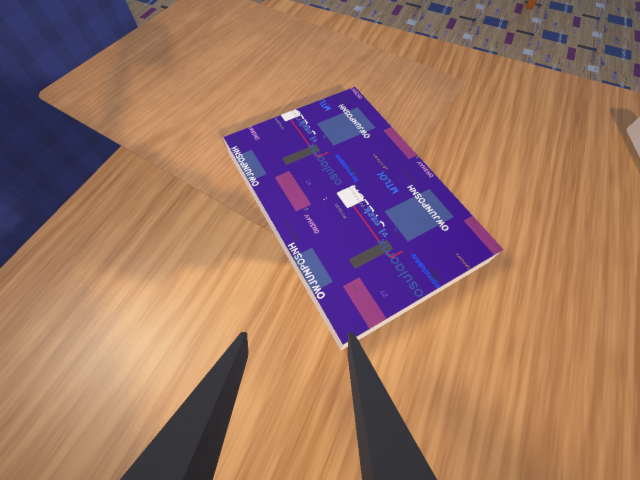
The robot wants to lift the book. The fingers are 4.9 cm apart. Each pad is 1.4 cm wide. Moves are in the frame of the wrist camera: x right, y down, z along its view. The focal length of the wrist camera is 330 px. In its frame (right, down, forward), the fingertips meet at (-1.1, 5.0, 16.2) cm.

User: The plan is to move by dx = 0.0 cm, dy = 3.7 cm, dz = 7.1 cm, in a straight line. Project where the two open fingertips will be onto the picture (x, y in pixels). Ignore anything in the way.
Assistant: (269, 364) and (338, 364)

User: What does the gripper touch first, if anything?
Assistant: The table
